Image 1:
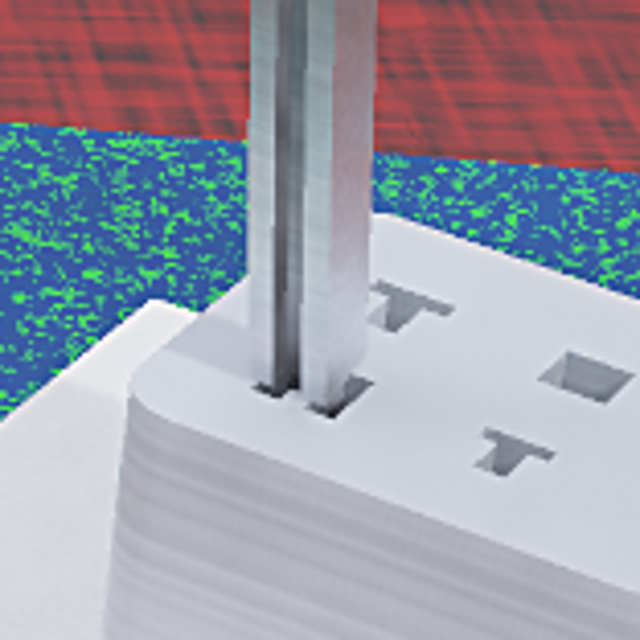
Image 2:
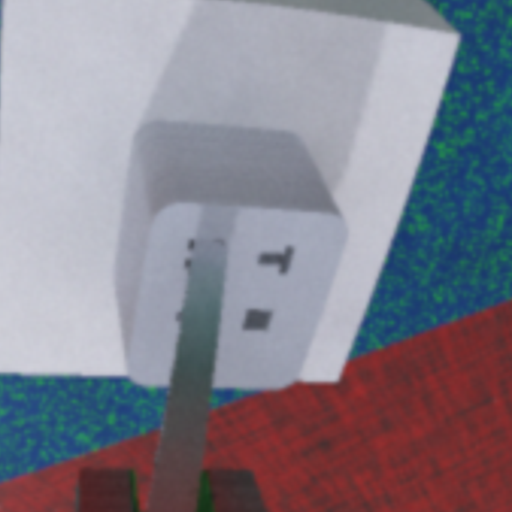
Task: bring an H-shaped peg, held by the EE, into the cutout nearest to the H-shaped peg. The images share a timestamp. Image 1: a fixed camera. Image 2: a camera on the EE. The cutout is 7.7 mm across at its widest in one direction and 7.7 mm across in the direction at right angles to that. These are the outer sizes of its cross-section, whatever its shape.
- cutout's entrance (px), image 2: (204, 255)
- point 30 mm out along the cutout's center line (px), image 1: (359, 61)
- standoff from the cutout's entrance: 1 mm
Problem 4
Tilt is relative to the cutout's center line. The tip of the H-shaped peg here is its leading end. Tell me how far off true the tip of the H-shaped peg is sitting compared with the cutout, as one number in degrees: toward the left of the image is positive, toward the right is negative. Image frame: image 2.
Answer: -14°
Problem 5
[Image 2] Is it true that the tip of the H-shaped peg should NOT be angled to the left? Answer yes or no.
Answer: no
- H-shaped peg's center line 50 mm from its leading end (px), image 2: (184, 423)
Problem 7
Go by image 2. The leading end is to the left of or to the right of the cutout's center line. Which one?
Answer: right
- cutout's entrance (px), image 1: (312, 385)
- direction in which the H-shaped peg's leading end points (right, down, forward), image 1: [0.01, 0.75, 0.66]
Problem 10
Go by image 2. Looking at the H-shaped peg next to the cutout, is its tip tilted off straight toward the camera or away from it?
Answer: Its tip is tilted off away from the camera.
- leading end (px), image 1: (307, 367)
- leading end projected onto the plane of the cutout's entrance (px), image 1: (305, 378)
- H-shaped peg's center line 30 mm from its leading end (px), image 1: (312, 88)
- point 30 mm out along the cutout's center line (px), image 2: (230, 350)
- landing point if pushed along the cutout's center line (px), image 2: (208, 251)
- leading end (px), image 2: (208, 254)
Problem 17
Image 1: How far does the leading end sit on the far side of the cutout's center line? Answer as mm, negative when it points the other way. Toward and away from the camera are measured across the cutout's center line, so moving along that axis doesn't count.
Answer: 1
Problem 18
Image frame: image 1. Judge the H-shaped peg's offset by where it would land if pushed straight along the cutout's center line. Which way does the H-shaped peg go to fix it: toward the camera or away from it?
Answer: Toward the camera, 1 mm.
